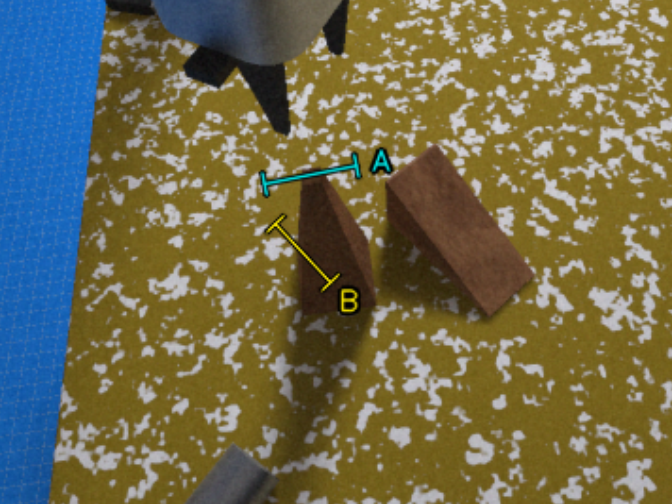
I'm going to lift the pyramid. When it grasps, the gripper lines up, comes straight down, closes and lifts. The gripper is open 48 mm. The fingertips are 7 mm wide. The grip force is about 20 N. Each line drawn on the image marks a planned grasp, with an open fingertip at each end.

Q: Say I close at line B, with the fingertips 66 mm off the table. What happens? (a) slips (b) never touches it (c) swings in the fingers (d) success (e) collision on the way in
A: a
